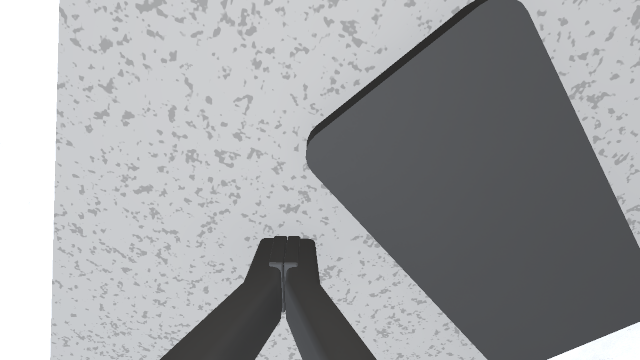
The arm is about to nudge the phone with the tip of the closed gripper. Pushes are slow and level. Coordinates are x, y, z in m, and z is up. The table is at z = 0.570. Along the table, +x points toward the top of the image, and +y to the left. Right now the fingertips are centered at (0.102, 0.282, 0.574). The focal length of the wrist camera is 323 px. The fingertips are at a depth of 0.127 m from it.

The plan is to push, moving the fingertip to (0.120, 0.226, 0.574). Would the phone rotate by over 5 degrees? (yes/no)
yes
